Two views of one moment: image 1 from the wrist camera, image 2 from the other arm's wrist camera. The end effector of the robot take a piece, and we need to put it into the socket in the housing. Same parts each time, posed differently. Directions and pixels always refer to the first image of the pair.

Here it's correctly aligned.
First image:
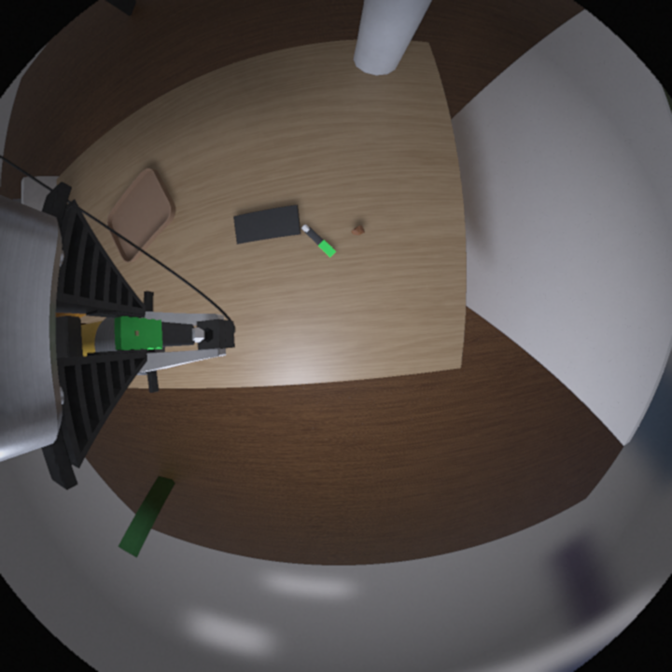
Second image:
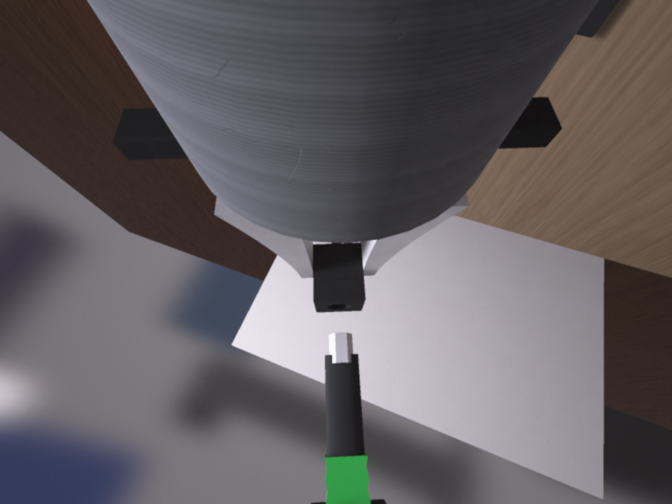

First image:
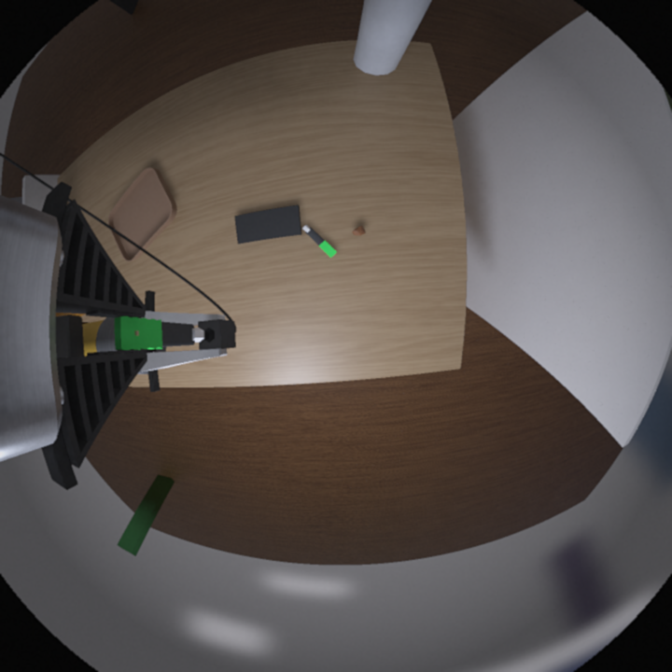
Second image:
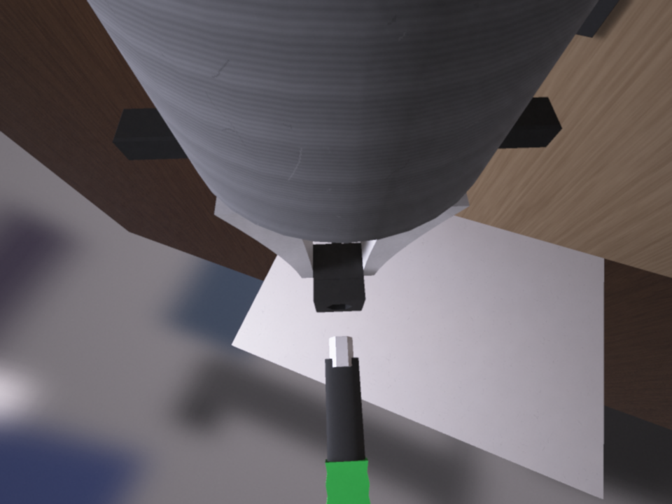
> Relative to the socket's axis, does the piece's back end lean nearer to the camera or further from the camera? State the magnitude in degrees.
0 degrees
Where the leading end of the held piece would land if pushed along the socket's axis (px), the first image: [208, 334]
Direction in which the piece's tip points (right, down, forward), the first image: [0.04, 0.00, 1.00]
